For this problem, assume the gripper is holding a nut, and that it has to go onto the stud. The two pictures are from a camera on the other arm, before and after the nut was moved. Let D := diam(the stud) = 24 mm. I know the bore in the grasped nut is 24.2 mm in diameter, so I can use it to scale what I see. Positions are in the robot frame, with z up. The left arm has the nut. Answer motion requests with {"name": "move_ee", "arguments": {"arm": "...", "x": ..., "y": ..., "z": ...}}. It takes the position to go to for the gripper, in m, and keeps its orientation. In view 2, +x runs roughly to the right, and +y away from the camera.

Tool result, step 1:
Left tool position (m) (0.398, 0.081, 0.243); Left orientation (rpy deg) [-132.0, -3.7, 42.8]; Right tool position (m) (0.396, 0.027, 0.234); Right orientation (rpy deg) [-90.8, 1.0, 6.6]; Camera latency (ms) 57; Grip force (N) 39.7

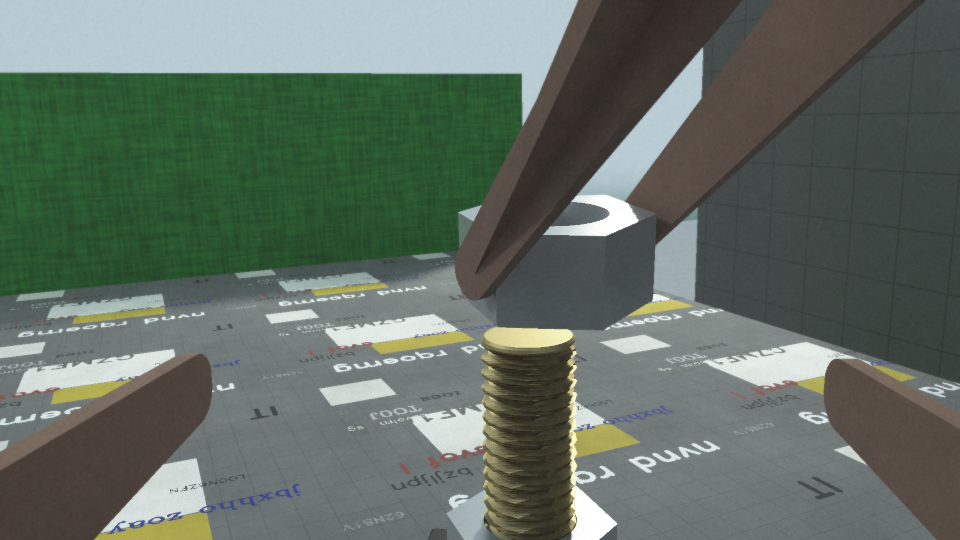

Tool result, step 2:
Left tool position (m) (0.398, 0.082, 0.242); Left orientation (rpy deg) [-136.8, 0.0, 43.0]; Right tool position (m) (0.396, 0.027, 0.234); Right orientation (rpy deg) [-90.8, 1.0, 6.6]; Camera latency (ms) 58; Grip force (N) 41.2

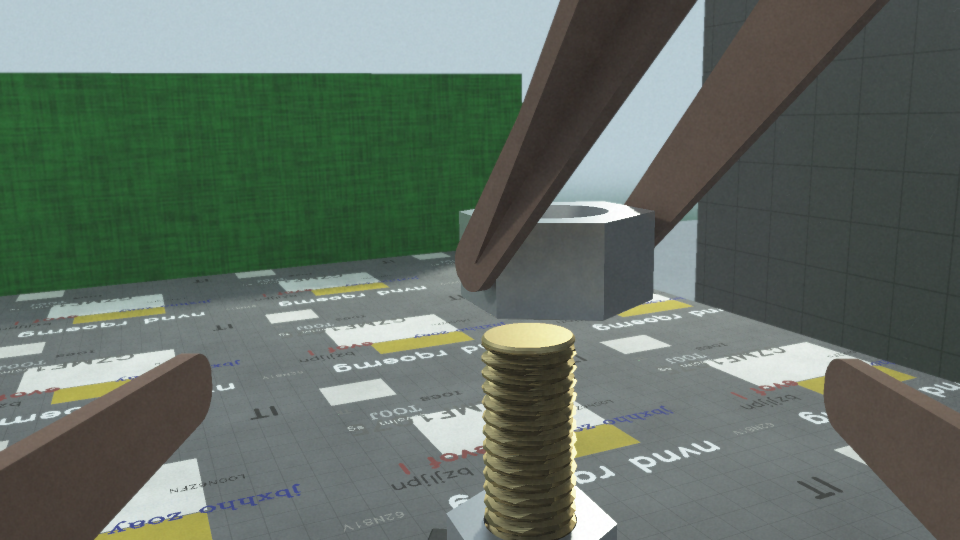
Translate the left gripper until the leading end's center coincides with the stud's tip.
{"name": "move_ee", "arguments": {"arm": "left", "x": 0.391, "y": 0.090, "z": 0.231}}
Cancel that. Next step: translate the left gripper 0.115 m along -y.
{"name": "move_ee", "arguments": {"arm": "left", "x": 0.398, "y": -0.033, "z": 0.242}}
